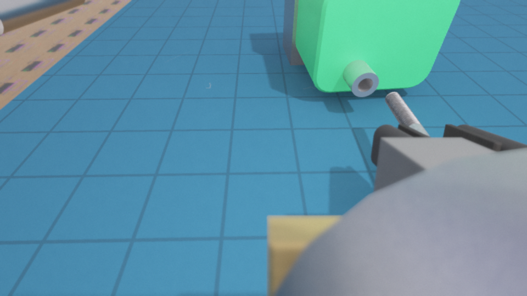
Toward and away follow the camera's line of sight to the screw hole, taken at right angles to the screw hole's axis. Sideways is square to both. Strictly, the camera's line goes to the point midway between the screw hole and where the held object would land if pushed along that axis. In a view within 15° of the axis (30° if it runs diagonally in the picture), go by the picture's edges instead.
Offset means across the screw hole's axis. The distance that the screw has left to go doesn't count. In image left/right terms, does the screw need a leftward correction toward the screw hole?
Yes
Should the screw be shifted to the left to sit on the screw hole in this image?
Yes
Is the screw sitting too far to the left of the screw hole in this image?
No
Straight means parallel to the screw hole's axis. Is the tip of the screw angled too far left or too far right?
Too far right
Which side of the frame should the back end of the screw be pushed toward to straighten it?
Right
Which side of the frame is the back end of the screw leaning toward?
Left
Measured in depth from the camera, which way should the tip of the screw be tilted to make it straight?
Toward the camera
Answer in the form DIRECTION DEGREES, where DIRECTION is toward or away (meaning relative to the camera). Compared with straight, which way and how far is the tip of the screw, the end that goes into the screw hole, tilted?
away 5
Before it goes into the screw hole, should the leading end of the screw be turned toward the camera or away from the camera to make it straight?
toward
